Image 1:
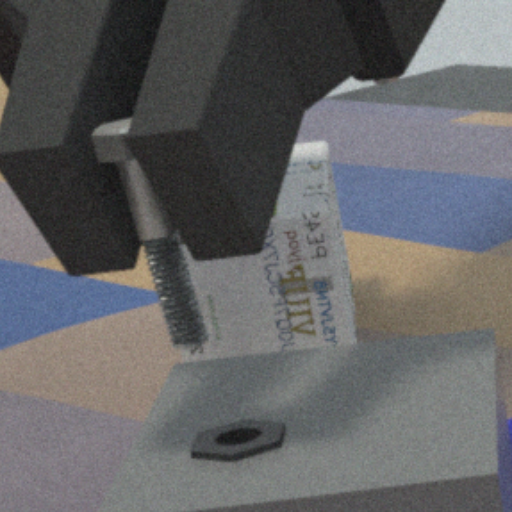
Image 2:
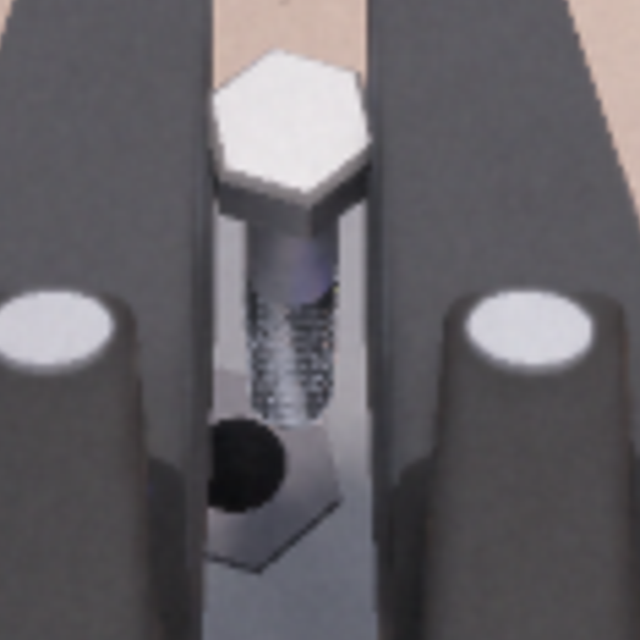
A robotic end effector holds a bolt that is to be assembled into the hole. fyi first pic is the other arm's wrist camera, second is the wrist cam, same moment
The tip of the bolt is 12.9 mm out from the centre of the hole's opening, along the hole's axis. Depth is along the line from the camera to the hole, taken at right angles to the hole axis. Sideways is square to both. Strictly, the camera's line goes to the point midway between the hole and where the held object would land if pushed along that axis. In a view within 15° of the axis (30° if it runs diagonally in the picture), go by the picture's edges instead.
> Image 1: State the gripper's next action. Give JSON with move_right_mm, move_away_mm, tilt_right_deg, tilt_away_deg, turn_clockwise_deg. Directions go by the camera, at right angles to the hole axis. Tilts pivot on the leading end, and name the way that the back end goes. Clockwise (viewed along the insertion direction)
{"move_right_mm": 3.2, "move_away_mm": -3.0, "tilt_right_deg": 4, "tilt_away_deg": -1, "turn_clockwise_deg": 0}

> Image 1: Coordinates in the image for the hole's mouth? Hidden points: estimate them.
[238, 436]

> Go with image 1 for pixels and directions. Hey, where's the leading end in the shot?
[191, 343]

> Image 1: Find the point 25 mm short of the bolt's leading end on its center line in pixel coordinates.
[135, 154]

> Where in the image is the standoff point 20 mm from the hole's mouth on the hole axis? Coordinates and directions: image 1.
[206, 292]

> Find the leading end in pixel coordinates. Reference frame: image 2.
[290, 392]

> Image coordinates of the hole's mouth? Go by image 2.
[236, 464]

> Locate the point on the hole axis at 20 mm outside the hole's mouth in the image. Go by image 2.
[205, 309]

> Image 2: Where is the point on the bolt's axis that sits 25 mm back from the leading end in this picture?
[290, 162]

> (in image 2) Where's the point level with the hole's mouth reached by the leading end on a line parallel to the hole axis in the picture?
[305, 487]

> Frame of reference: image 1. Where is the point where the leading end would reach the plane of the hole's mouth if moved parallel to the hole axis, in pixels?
[211, 433]

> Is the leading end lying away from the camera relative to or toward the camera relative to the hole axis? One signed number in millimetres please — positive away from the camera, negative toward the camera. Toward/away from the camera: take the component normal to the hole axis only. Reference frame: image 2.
-2

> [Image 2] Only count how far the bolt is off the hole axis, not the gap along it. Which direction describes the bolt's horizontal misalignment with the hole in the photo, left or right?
Right

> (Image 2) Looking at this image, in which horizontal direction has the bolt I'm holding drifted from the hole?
To the right.
